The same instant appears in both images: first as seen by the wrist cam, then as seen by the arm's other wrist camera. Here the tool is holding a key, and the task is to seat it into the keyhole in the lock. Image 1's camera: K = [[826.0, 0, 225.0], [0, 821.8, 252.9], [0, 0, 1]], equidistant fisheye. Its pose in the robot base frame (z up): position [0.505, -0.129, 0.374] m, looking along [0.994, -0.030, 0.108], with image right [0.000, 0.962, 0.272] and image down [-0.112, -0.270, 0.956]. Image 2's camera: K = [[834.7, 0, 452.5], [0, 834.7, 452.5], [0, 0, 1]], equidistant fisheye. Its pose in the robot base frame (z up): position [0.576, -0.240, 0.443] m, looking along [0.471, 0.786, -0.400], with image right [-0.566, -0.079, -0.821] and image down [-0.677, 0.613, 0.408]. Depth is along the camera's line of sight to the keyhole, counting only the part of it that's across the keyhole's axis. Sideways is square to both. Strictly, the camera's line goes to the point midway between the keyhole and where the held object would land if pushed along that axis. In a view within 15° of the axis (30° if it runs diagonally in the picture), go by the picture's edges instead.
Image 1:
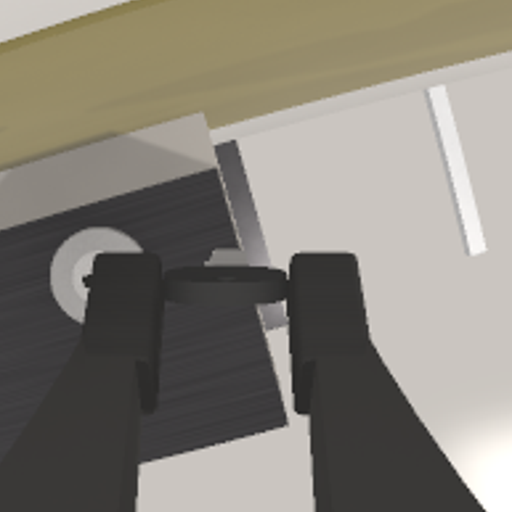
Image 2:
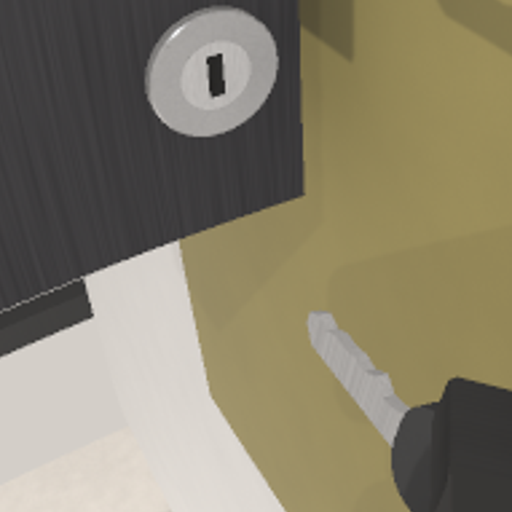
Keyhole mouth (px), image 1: (99, 278)
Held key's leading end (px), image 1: (225, 255)
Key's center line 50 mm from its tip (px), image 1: (225, 292)
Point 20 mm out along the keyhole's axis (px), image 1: (86, 289)
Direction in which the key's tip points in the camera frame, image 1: [0.00, -0.11, 0.99]
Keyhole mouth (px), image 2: (216, 75)
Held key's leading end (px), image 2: (314, 316)
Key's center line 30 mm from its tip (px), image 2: (400, 422)
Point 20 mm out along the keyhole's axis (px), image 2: (258, 117)
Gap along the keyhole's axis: 3.67 cm
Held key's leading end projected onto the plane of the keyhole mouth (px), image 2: (234, 217)
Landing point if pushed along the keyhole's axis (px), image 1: (225, 238)
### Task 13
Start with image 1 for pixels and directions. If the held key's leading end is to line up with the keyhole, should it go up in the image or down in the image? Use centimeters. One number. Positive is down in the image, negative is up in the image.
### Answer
+1.02
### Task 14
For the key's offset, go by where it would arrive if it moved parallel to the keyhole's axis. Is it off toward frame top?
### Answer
Yes
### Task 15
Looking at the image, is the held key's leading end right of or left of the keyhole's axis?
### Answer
Right
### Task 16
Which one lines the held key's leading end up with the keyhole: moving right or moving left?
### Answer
Left
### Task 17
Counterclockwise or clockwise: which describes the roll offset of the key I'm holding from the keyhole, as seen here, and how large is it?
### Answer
Clockwise, 15.8°.
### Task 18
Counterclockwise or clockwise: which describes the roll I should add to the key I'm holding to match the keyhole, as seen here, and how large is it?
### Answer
Counterclockwise, 15.8°.
